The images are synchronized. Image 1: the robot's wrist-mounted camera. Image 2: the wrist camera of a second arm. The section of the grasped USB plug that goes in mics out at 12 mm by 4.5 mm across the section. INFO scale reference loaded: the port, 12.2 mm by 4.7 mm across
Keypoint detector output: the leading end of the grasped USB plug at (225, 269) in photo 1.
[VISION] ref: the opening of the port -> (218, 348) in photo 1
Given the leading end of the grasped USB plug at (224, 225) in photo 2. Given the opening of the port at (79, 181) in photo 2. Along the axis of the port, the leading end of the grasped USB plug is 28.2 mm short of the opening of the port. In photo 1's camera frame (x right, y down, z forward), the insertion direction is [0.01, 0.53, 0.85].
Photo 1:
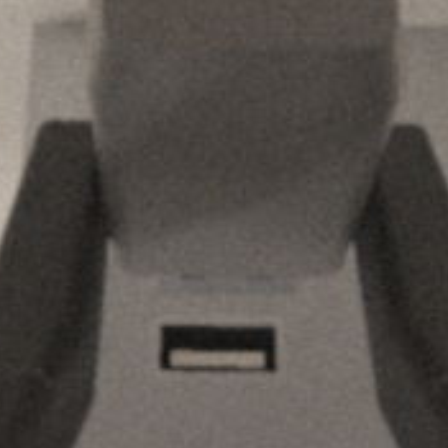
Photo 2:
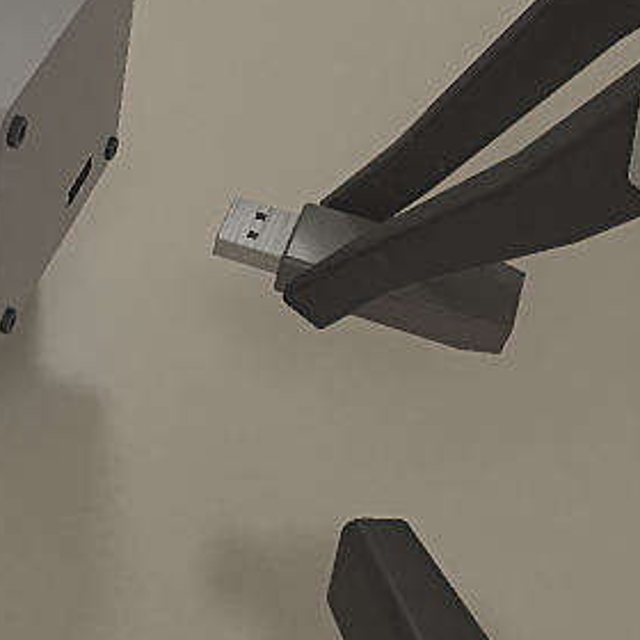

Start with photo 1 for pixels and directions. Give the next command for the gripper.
It's lined up and straight, so push it straight in.
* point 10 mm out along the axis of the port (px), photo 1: (220, 323)
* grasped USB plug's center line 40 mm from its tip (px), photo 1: (241, 66)
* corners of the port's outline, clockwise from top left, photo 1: (159, 324), (276, 326), (277, 372), (158, 371)
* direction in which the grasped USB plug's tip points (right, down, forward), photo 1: [0.01, 0.54, 0.84]
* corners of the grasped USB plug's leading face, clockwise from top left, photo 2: (235, 196), (231, 213), (212, 254), (216, 237)
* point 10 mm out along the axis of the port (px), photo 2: (129, 196)
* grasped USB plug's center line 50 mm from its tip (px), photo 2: (511, 313)
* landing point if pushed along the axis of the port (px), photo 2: (79, 181)
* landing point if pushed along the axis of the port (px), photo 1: (218, 348)
